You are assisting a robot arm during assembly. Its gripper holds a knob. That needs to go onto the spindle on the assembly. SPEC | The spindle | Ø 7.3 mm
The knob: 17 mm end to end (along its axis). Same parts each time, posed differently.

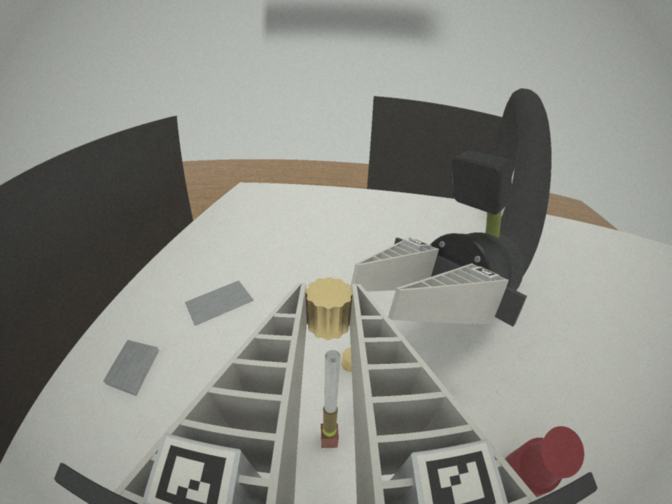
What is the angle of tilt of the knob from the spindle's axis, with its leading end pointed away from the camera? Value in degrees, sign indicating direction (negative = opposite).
0.0
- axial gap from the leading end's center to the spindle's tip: 20.9 mm

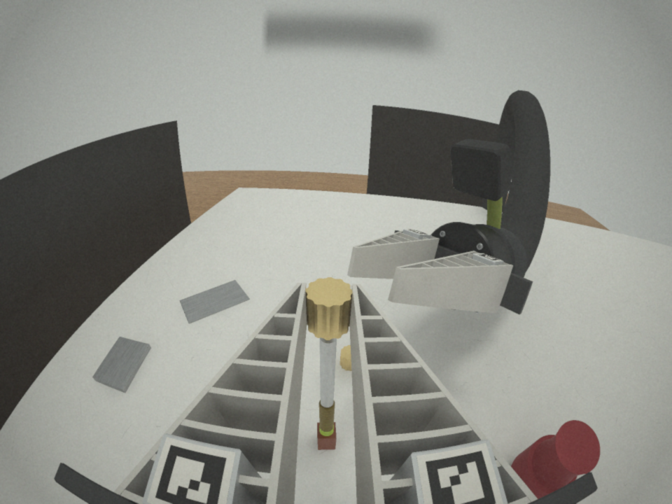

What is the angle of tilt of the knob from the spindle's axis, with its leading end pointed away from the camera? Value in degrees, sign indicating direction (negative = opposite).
0.0
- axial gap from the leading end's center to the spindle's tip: 6.3 mm

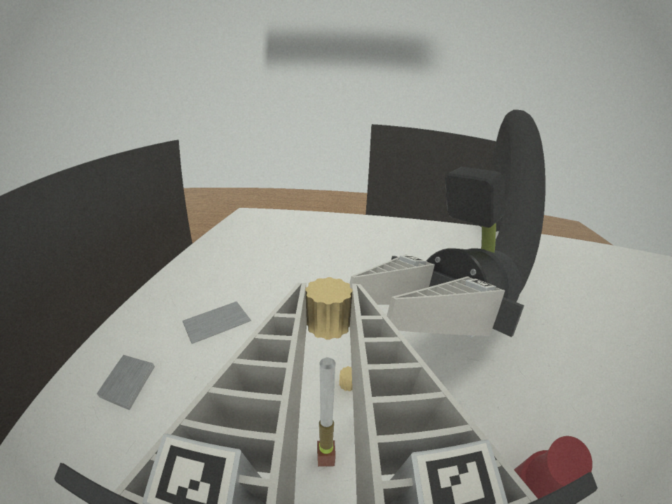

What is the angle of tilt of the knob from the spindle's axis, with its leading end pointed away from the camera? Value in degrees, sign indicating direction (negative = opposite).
0.0
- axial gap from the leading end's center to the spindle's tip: 22.4 mm

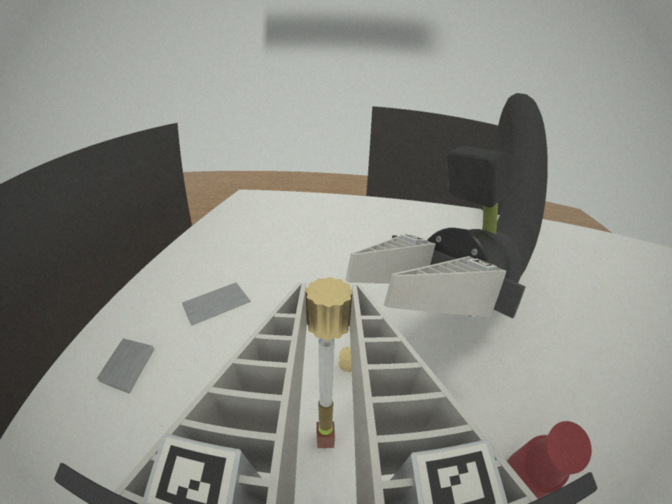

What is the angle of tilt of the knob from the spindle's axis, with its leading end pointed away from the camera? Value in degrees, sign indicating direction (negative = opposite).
0.0
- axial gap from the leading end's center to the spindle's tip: 13.0 mm

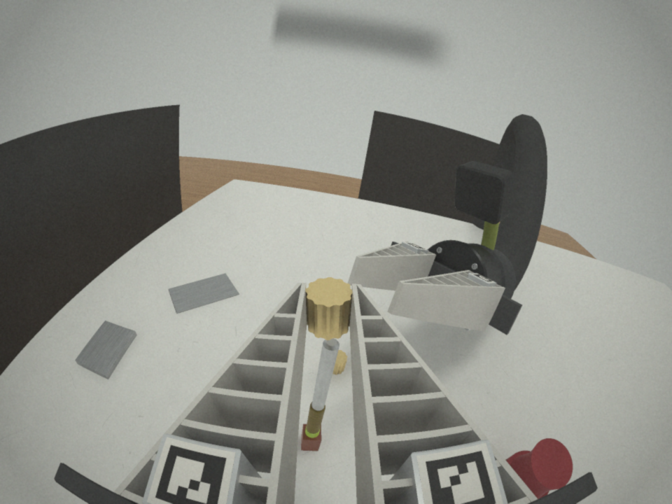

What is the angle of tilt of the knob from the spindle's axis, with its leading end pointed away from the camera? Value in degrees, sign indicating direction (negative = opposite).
0.9
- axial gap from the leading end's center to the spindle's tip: 10.9 mm

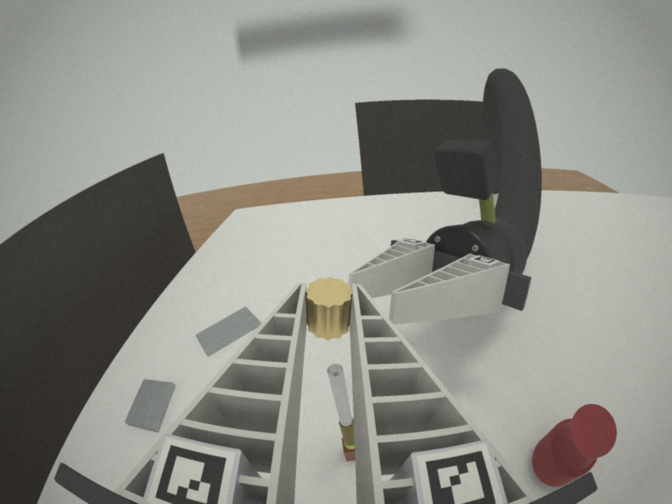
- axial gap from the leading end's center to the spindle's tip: 24.0 mm

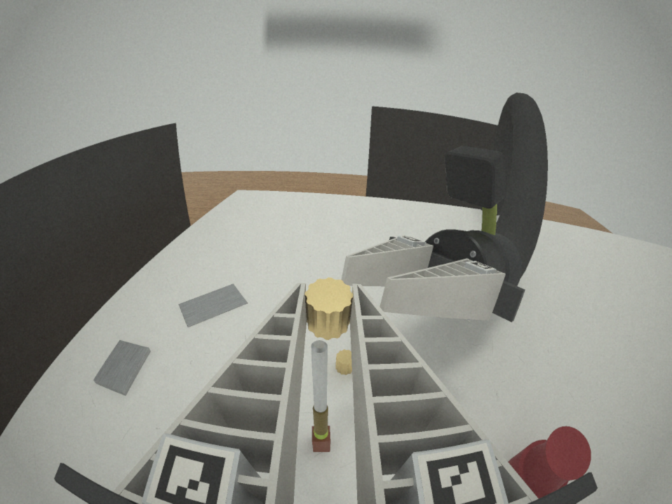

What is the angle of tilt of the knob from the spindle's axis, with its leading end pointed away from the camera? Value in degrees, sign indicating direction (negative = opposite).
9.4
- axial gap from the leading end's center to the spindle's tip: 12.4 mm

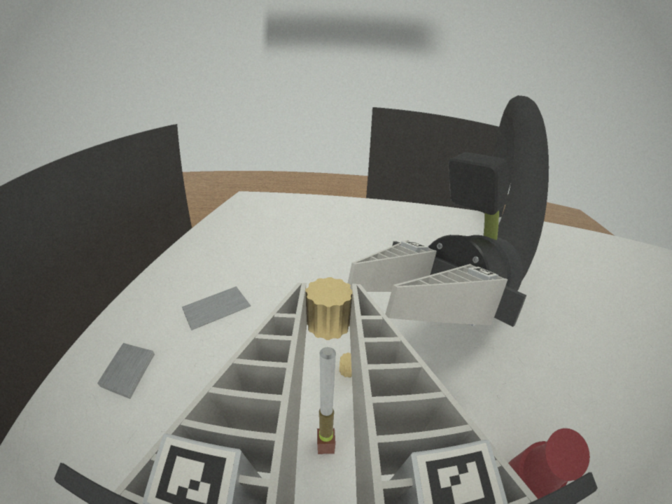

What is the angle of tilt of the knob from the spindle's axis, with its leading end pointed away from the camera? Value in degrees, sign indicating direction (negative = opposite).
0.0
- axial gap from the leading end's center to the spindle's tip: 17.2 mm
